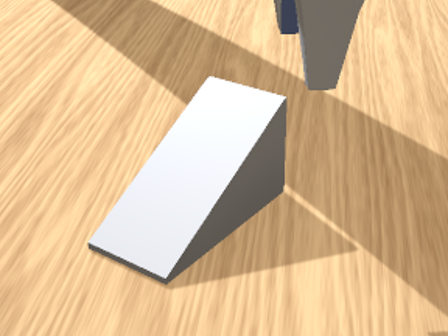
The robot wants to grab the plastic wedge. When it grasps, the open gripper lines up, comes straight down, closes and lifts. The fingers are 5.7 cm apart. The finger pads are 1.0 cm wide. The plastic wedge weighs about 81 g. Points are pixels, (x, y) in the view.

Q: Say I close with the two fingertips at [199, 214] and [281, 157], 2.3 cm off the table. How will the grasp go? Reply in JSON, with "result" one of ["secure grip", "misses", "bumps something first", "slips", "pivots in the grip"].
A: {"result": "bumps something first"}
